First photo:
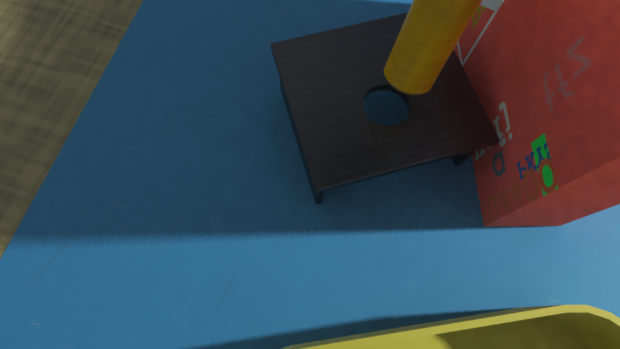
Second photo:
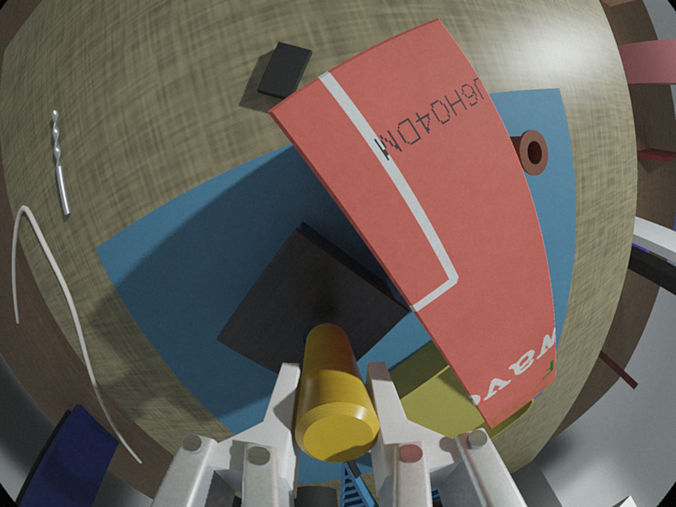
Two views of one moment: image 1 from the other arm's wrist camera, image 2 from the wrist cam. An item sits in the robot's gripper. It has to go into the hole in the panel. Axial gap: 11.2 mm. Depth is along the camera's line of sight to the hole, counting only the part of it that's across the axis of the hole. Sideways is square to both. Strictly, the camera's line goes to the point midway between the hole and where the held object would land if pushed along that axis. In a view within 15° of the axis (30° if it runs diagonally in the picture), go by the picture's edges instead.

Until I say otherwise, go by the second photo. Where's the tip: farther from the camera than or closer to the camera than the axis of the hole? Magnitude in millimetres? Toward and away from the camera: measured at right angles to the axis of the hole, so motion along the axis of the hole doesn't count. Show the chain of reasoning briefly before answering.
The second photo: tip at (327, 341), hole at (321, 337)
The first photo: tip at (405, 81), hole at (386, 104)
Let g be the gap along the axis, d the offset away from the second photo's camera, and s the offset to the right in the second photo
s ≈ 2.5 mm
In the second photo it looks 2.3 mm out along the axis: 0.63 g + 0.78 d - 0.01 s = 2.3
In the first photo it looks 10.7 mm out along the axis: 0.55 g - 0.82 d - 0.15 s = 10.7
Solving: g = 11.2 mm, d = -6.0 mm
Answer: closer, 6.0 mm
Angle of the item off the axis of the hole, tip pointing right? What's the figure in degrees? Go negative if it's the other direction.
0
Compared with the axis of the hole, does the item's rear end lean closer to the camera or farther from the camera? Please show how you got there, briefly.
If it were straight, the item would be seen about 40° from end-on
It's seen about 20° from end-on
Its rear end leans 40 - 20 = 20° closer to the camera, so its tip points farther from the camera
Answer: closer
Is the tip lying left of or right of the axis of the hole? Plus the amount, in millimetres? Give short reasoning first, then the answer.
Tip at (327, 341), hole at (321, 337)
Gap along the axis ≈ 11.2 mm
Pushed straight in, it lands at (325, 327)
Its miss has a component of 5.0 px right
Scale that way ≈ 1.99 px/mm
Offset = 5.0 / 1.99 = 2.5 mm
Answer: right, 2.5 mm
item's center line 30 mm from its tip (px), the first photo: (442, 7)
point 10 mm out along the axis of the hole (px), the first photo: (391, 91)
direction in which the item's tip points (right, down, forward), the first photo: [-0.19, 0.60, 0.78]
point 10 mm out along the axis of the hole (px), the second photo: (322, 350)
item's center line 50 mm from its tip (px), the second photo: (333, 399)
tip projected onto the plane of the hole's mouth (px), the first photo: (398, 97)
